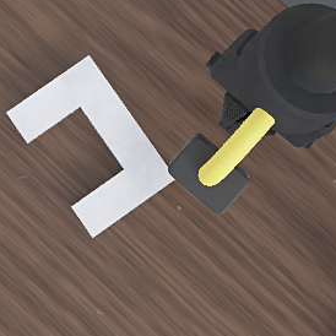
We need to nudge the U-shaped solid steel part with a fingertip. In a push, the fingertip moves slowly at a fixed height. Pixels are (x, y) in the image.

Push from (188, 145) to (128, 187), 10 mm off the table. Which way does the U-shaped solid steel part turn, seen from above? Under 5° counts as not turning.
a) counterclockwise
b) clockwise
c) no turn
b
